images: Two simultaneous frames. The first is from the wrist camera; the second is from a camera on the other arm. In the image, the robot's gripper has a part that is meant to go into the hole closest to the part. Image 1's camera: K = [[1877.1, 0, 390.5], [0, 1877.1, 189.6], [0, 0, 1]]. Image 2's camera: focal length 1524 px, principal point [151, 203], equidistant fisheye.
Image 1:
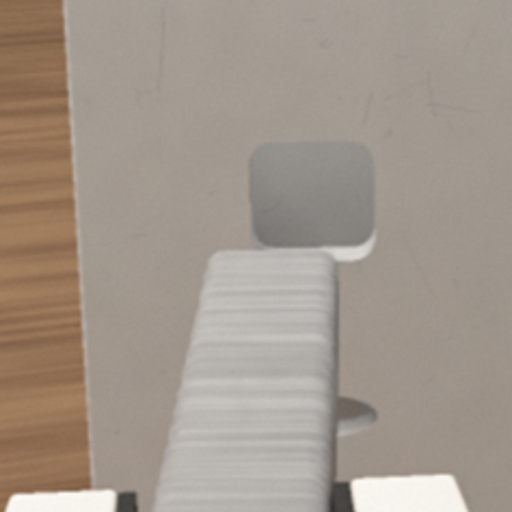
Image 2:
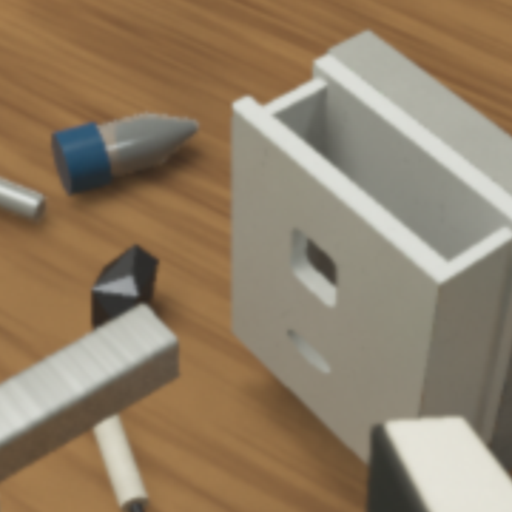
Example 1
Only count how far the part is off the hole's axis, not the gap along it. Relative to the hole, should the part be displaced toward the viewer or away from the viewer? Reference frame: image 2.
Toward the viewer

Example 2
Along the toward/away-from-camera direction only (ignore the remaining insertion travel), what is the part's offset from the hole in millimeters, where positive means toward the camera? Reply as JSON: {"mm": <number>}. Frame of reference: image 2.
{"mm": -1}

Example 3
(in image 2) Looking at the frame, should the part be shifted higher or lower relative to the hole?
Lower

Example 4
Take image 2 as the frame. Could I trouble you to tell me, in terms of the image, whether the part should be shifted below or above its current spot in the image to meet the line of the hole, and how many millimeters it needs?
Below, 3 mm
